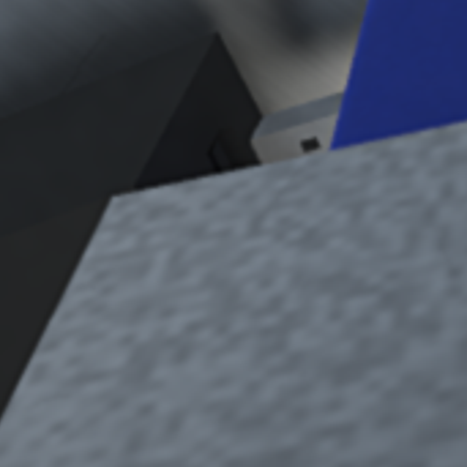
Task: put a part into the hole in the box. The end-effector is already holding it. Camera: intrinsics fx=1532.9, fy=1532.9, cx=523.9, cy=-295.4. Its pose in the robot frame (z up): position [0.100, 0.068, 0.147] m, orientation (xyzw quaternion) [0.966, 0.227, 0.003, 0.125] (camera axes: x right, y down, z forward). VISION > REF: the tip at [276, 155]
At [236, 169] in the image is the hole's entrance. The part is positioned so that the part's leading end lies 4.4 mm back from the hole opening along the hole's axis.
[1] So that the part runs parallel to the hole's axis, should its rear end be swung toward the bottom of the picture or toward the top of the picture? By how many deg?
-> 4° up

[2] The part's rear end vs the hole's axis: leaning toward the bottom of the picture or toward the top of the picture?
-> Down

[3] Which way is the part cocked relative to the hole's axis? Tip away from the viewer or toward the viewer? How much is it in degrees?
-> 4° away

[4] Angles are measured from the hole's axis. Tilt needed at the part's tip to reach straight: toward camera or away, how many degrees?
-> Toward, 4°

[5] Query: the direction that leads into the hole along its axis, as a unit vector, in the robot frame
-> [-0.64, -0.77, 0.00]

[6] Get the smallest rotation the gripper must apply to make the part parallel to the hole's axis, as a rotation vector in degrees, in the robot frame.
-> [-4, 3, 2]
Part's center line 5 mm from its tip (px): [321, 141]
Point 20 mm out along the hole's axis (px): [418, 99]
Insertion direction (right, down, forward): [-0.91, 0.39, 0.14]
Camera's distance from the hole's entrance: 16.1 cm
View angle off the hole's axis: 66°
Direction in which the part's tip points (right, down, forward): [-0.92, 0.33, 0.22]
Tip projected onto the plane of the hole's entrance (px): [236, 170]
